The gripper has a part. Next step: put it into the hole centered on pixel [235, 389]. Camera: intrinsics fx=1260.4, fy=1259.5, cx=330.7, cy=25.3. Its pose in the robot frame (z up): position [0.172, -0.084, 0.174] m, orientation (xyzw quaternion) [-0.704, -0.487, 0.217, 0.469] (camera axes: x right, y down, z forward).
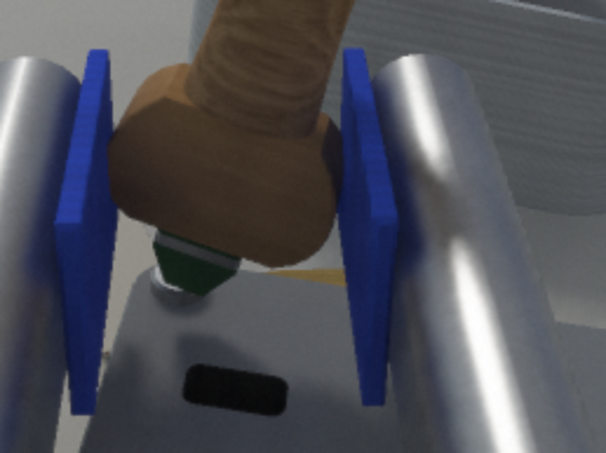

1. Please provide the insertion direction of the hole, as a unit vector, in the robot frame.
[0.00, 0.00, -1.00]
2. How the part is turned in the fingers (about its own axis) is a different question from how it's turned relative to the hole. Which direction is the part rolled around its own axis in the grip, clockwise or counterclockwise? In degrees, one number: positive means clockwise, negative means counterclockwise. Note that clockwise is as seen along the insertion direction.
12
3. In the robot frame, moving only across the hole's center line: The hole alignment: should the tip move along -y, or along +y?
+y
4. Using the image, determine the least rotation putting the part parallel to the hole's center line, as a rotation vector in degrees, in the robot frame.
[9, -5, 0]
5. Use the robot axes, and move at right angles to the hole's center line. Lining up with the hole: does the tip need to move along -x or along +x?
+x
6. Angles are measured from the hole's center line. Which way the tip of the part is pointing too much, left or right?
It points too much to the left.
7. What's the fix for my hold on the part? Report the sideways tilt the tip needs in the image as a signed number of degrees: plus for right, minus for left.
10°
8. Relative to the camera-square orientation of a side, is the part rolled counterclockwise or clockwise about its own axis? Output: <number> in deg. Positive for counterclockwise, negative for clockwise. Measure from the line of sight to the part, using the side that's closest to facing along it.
-1
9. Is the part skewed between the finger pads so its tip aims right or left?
left
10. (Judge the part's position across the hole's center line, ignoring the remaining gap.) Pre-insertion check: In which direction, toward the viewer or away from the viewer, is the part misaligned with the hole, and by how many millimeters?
Away from the viewer, 11 mm
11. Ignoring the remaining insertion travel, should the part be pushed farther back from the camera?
No.
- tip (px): x=185, y=283
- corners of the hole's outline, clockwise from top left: x=188, y=361, x=289, y=378, x=284, y=418, x=179, y=401
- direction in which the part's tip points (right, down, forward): [-0.32, 0.83, 0.45]
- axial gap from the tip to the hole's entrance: 4 mm
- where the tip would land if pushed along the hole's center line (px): x=182, y=312
